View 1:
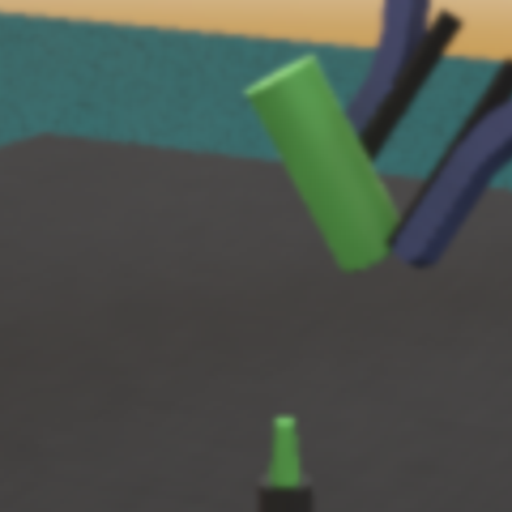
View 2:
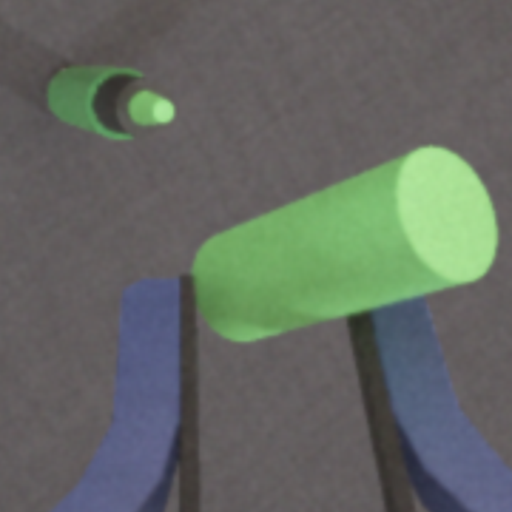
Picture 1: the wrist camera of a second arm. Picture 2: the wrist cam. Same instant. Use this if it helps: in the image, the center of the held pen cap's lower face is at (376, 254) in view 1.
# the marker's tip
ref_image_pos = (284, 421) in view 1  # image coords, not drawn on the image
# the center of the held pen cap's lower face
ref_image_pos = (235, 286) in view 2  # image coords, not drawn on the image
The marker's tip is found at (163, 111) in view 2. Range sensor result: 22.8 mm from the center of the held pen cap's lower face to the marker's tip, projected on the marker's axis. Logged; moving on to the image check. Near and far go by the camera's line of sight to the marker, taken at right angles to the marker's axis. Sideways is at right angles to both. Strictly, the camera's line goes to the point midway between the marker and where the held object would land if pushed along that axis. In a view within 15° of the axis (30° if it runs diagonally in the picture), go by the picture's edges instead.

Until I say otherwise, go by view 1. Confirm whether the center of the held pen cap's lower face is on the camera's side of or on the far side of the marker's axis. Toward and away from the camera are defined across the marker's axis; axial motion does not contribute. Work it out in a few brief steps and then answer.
View 1: leading end at (376, 254), marker at (284, 421)
View 2: leading end at (235, 286), marker at (163, 111)
Let g be the gap along the axis, d the offset away from view 1's camera, and s the offset to the right in view 1
s ≈ 13.6 mm
In view 1 it looks 24.9 mm out along the axis: 0.94 g + 0.35 d - 0.01 s = 24.9
In view 2 it looks 10.7 mm out along the axis: 0.26 g + 0.9 d - 0.35 s = 10.7
Solving: g = 22.7 mm, d = 10.6 mm
So: far side
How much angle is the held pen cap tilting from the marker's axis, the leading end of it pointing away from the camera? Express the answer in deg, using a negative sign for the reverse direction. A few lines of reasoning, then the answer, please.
If it were straight, the held pen cap would be seen about 75° from end-on
It's seen about 80° from end-on
Its back end leans 80 - 75 = 5° away from the camera, so its leading end points towards the camera
So: -5
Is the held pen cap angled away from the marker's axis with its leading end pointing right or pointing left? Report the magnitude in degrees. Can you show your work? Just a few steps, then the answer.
Leading end at (376, 254)
20 mm back along its center line: (312, 135)
If it were straight, that would be at (378, 121)
The difference has a component of 65.4 px left
At about 6.84 px/mm, that's 65.4 / 6.84 = 9.6 mm
Its back end leans asin(9.6 / 20) = 29° that way, so its leading end points right
So: right, 29°
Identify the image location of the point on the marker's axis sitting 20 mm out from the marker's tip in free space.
(283, 291)
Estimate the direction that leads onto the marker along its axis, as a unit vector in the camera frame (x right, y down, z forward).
[-0.03, 0.93, 0.35]
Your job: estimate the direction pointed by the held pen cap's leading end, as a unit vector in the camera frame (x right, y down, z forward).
[0.46, 0.84, 0.28]
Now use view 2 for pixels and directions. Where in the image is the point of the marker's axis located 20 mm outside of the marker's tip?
(211, 120)
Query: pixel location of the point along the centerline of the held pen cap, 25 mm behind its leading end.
(405, 227)
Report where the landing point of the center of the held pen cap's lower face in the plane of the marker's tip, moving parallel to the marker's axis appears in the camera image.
(177, 247)
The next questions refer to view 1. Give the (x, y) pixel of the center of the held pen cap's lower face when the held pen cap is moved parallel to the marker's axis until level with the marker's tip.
(374, 397)
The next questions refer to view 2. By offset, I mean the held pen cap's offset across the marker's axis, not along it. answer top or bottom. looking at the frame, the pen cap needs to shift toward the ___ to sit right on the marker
top
